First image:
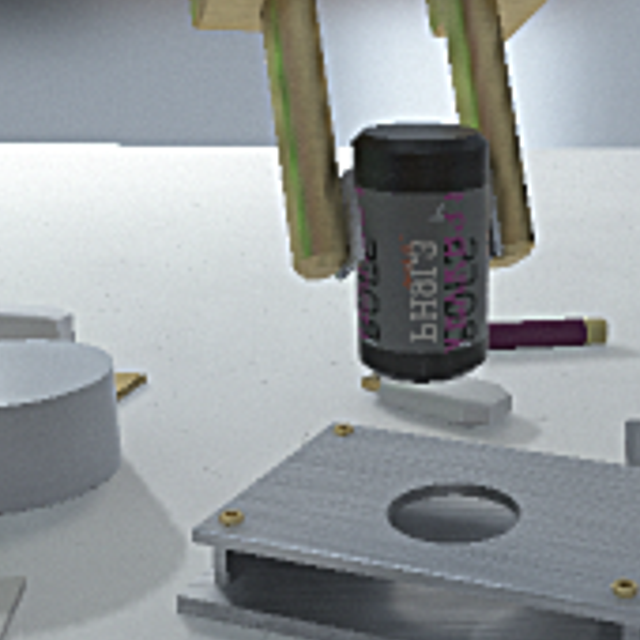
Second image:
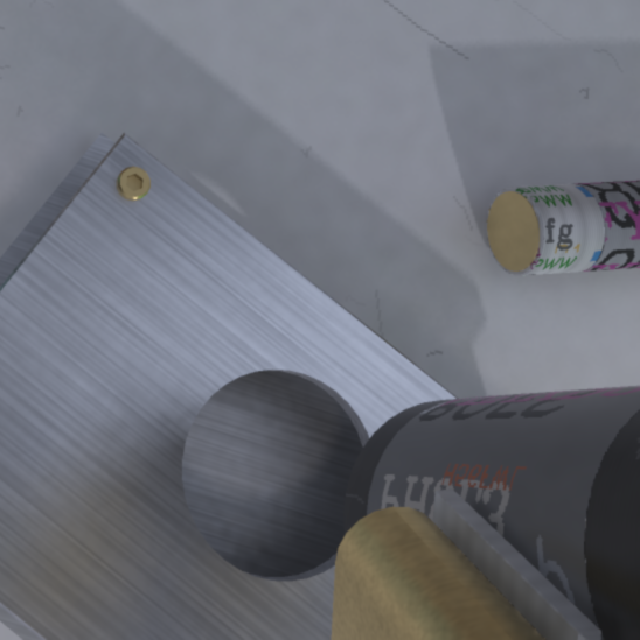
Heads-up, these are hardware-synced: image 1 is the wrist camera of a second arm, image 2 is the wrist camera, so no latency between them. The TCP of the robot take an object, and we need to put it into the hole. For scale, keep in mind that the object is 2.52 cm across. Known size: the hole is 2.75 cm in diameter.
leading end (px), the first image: [423, 363]
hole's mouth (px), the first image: [454, 511]
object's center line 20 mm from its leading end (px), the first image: [422, 264]
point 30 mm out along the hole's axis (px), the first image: [455, 373]
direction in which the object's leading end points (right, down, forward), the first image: [-0.02, 0.94, 0.33]
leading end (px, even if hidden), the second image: [449, 525]
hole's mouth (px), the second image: [281, 472]
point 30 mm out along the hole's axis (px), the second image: [390, 492]
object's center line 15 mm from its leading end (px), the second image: [545, 539]
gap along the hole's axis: 31.5 mm
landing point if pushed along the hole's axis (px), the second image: [321, 497]
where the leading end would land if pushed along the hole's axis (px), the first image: [423, 508]
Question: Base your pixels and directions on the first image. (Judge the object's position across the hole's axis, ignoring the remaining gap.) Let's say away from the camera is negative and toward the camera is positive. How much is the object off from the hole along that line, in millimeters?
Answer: -1.5 mm
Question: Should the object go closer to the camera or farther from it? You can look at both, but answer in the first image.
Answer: Closer
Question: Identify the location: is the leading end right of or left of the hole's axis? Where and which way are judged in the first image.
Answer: left
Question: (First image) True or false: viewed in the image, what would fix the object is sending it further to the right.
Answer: True
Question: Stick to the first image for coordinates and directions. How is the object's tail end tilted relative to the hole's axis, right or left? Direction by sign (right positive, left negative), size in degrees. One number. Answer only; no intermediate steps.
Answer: -0.6
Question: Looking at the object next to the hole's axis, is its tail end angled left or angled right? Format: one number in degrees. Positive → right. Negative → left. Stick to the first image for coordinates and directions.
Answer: -0.6
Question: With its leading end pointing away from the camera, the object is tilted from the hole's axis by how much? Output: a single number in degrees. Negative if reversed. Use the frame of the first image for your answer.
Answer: 2.1
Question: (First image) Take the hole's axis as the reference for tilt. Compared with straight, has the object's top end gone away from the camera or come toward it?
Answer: Toward
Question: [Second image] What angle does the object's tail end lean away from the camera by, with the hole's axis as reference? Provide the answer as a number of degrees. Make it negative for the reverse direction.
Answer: 0.8
